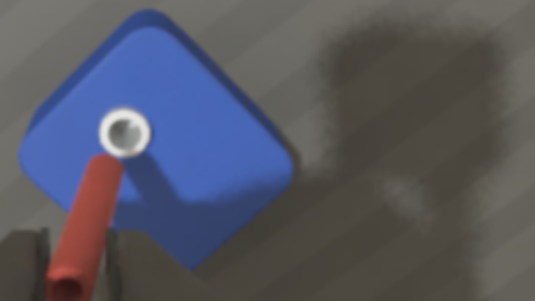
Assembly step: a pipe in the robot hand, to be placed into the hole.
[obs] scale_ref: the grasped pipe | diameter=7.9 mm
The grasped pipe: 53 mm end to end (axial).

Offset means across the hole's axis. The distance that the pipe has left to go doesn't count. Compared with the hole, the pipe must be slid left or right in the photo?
Right

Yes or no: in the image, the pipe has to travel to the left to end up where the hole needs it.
No

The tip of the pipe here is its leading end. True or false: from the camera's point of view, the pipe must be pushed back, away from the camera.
False

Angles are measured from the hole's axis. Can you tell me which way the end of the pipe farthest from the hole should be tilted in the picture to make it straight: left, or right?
Right
